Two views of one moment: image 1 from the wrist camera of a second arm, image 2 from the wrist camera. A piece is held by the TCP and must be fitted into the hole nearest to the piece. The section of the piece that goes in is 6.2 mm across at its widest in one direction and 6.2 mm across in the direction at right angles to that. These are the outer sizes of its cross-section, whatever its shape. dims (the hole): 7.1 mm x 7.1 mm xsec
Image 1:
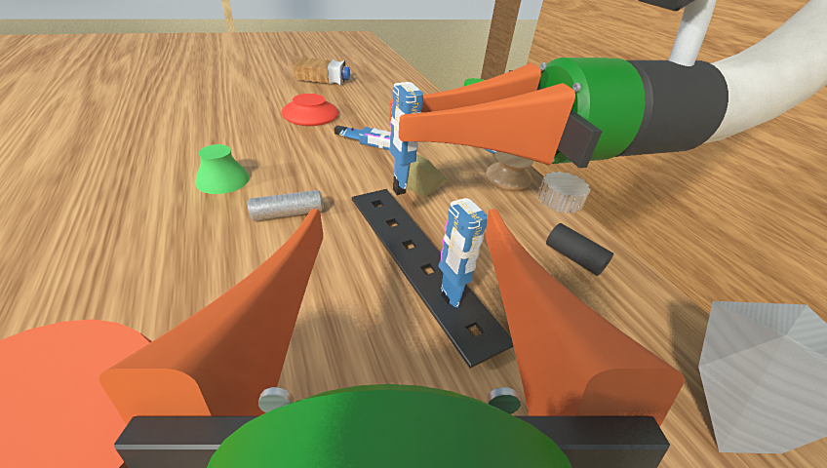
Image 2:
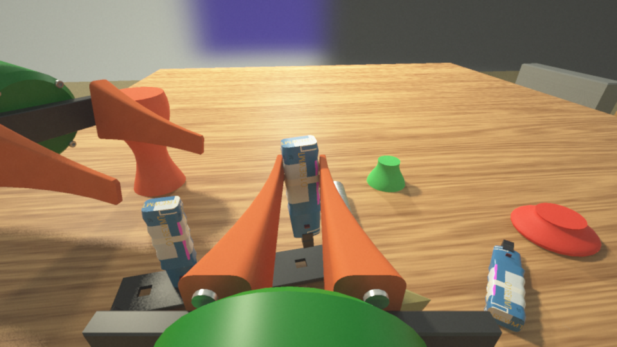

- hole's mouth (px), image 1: (392, 222)
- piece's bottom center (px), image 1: (399, 191)
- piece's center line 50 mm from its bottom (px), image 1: (405, 117)
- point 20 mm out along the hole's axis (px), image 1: (393, 197)
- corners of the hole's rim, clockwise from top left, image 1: (385, 220), (394, 218), (399, 224), (389, 227)
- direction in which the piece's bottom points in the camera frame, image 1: [-0.10, 0.72, 0.69]
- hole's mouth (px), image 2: (300, 263)
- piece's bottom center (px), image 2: (307, 243)
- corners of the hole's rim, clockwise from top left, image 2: (294, 259), (305, 258), (307, 266), (296, 268)
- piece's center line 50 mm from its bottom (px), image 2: (301, 170)
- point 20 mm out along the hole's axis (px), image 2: (300, 239)
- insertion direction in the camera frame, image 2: [0.00, 0.86, 0.51]
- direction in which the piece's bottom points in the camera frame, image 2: [0.07, 0.86, 0.50]
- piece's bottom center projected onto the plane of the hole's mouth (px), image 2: (307, 268)
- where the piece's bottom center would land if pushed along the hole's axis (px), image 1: (397, 217)
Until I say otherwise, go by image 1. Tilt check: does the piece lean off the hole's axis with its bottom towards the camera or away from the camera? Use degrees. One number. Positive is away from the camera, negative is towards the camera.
4
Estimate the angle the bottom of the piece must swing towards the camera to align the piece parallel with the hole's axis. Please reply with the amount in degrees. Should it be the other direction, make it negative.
4
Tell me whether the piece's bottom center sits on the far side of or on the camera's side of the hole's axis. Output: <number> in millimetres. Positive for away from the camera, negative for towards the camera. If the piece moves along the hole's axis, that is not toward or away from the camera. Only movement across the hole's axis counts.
5.5
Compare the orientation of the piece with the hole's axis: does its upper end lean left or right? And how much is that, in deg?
right, 1°
